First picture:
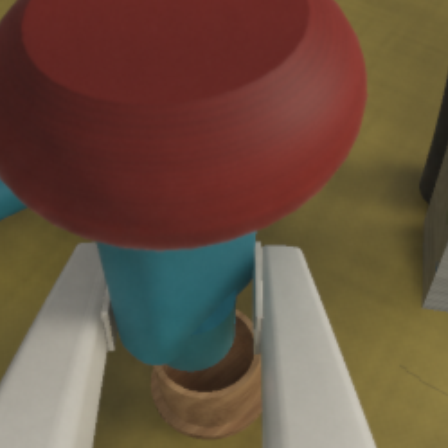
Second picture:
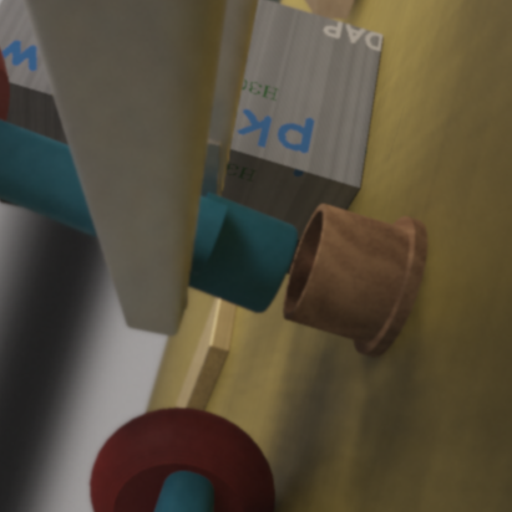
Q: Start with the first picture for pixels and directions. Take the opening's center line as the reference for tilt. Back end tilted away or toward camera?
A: toward

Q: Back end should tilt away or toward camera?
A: away

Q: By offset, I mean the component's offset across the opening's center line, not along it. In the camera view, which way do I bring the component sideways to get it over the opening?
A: To the right

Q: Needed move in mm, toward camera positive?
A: 1.6 mm

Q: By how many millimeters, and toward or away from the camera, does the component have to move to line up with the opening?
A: 1.6 mm toward the camera.
